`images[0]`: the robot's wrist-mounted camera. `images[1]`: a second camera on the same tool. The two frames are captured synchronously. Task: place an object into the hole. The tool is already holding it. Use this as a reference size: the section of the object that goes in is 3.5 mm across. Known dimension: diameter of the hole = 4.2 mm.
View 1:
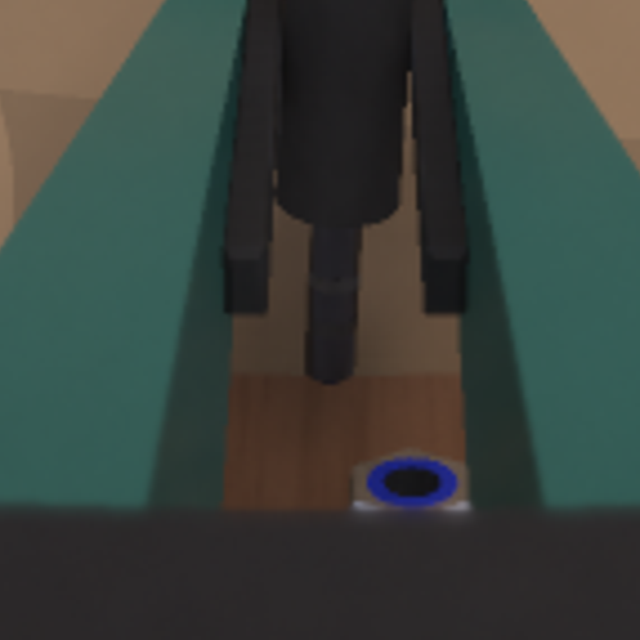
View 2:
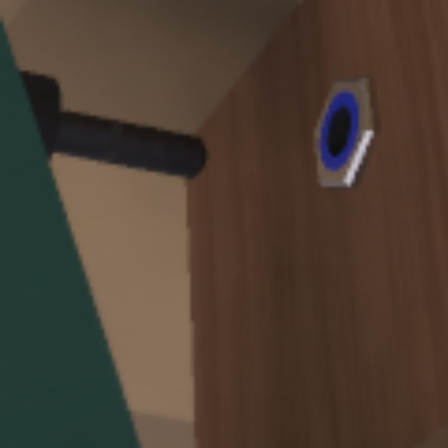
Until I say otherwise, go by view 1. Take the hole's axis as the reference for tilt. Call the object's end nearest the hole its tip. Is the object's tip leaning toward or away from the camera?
It's leaning away from the camera.

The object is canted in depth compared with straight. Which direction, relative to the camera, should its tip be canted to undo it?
Toward the camera

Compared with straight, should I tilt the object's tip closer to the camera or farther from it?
Closer to the camera.

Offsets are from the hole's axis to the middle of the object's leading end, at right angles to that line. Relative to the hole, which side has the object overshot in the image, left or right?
Left

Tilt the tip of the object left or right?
Right

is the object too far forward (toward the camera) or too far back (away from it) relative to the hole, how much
too far forward, 1.3 mm

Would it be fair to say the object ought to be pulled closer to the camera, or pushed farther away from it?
pushed

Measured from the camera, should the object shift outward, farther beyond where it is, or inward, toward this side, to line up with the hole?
Outward
